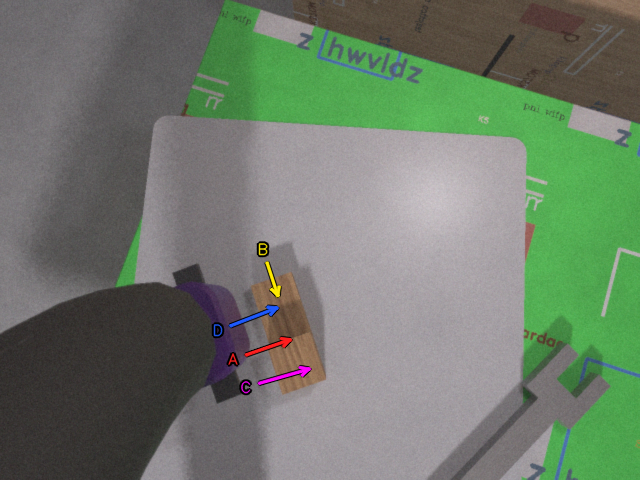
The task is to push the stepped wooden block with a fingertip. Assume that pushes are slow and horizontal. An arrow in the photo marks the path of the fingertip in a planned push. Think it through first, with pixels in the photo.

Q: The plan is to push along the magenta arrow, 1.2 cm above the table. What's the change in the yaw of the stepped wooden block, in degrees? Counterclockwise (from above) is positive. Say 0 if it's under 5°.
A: Center of mass: (290, 339)
Path: (259, 383) to (308, 369)
Looking along the push, its line passes 3.1 cm right of the center of mass.
Pushing on the right turns it counterclockwise.
Answer: 31
